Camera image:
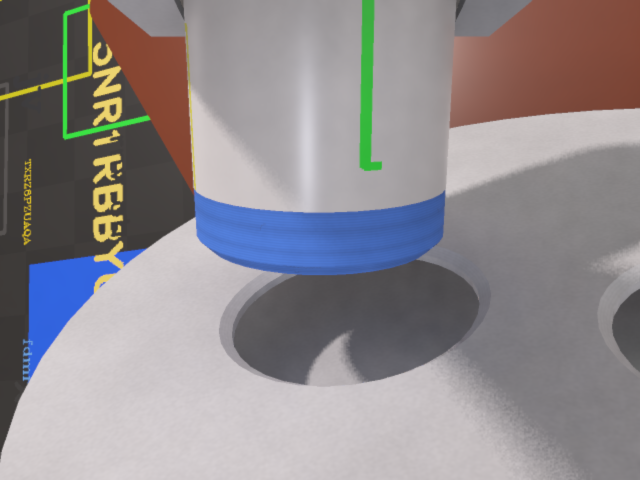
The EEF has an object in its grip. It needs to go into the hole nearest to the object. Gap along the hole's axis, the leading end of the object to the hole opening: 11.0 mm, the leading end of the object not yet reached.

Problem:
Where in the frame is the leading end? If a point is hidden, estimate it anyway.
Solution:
(320, 238)

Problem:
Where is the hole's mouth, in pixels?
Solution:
(351, 300)

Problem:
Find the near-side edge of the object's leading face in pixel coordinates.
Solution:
(328, 275)

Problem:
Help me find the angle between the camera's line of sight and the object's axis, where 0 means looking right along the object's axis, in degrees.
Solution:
73°

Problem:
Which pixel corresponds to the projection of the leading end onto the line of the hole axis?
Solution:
(341, 246)

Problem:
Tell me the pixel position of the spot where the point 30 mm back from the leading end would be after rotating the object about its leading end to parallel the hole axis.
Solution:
(287, 71)

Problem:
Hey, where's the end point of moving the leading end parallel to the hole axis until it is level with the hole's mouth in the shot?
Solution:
(330, 290)

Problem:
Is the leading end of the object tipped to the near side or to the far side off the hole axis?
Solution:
Near side

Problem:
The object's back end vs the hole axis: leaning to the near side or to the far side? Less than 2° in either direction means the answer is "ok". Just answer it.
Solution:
Far side

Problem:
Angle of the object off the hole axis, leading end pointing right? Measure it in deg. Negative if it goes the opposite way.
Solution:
-11

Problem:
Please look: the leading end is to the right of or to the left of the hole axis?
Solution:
Left

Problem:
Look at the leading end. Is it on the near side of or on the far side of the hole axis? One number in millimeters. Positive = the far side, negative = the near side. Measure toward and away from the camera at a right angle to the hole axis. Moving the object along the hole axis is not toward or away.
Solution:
+5.1

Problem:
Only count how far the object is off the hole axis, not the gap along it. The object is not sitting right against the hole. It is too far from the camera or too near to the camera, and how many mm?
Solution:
Too far from the camera, by 5.1 mm.
